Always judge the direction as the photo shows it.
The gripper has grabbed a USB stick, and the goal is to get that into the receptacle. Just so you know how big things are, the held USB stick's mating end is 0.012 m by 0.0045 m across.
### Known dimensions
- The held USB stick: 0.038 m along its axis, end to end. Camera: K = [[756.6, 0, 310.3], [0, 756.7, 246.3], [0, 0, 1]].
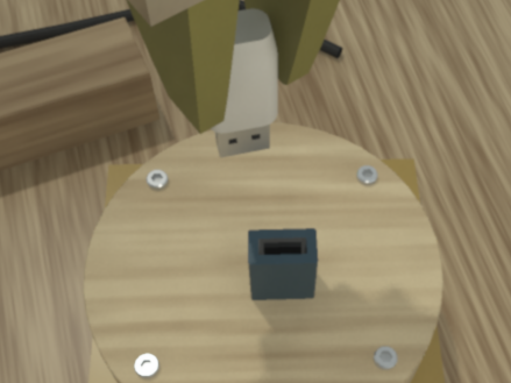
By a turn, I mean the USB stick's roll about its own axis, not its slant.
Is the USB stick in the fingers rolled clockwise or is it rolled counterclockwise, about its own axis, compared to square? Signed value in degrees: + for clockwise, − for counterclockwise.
23
